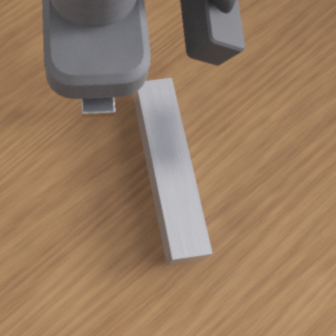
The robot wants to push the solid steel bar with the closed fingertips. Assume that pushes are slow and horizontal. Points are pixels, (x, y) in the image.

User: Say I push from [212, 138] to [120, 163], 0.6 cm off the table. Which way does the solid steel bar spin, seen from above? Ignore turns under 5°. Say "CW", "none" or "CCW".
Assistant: CCW
